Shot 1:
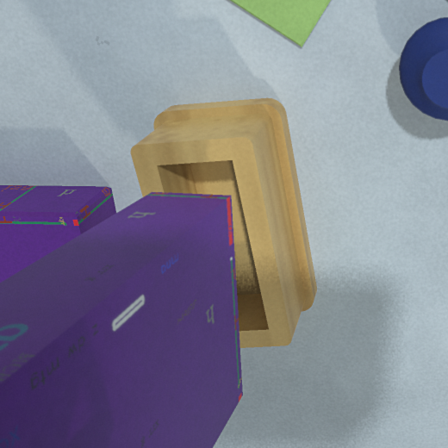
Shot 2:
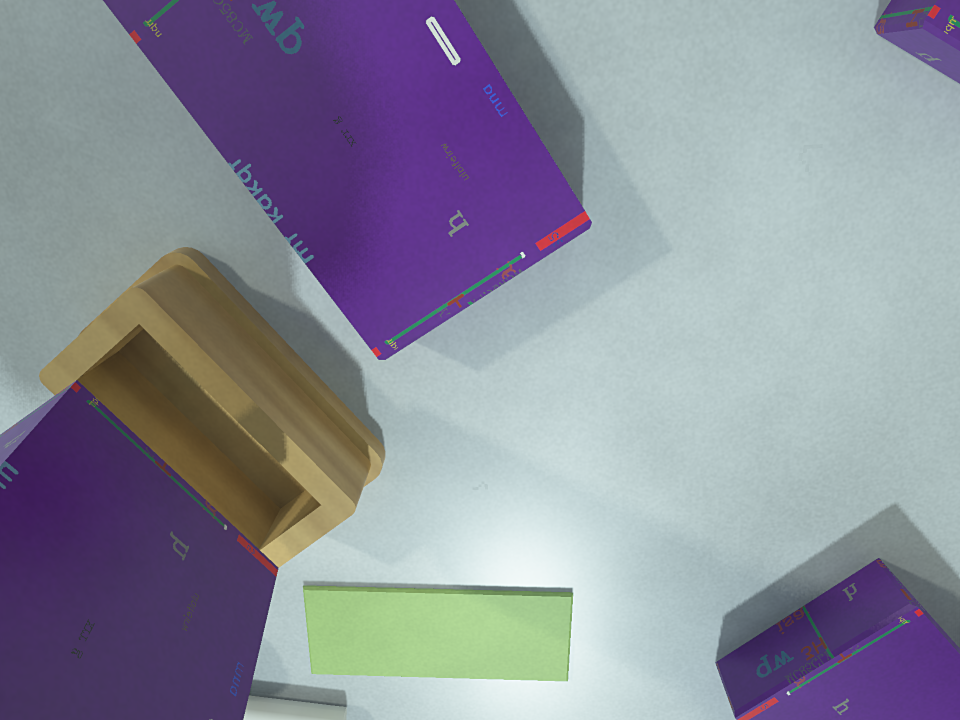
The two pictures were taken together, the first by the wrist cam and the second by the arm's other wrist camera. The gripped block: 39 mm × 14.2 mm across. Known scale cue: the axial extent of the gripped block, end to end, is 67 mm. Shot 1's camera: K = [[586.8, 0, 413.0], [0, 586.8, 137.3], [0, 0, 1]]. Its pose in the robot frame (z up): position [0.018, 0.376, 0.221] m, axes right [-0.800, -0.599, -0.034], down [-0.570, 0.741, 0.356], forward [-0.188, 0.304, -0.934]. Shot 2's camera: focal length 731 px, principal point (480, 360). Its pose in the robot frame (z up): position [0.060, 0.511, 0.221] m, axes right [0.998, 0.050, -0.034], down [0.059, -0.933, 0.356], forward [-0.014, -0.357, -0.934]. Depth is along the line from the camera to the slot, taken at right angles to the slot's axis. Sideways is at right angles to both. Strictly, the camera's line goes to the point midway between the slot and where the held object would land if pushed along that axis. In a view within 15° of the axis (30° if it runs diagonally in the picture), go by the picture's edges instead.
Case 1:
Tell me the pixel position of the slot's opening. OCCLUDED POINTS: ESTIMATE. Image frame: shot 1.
(215, 251)
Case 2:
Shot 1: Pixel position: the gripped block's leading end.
(200, 295)
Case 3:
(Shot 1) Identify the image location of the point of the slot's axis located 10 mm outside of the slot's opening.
(197, 280)
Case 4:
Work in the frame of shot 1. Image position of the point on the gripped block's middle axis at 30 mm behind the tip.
(100, 405)
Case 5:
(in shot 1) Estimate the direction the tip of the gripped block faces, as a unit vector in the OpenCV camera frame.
[0.09, -0.22, 0.97]
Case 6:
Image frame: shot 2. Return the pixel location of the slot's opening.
(201, 444)
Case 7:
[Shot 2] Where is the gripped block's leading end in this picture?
(148, 503)
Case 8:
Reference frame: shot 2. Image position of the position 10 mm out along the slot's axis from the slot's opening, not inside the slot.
(175, 476)
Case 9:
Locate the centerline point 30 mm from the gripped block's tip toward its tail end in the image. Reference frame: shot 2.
(57, 677)
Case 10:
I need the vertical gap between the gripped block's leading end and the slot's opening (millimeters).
14.8 mm
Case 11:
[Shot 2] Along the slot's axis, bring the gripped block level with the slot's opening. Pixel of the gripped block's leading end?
(191, 453)
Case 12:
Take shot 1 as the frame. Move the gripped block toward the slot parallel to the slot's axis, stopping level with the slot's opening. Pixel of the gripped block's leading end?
(227, 251)
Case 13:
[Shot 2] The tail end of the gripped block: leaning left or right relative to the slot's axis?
Right
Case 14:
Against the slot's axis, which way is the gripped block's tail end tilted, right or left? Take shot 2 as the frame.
Right
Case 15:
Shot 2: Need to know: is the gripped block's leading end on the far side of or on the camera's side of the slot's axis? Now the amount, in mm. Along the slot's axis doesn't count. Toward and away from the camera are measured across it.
Far side, 2.5 mm
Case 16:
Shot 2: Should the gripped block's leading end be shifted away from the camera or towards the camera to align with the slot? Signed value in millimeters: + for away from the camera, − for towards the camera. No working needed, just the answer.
-2.5
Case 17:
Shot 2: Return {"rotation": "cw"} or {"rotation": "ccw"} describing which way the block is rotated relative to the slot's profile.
{"rotation": "cw"}
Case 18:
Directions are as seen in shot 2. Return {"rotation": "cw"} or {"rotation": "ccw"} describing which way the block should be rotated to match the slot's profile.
{"rotation": "ccw"}
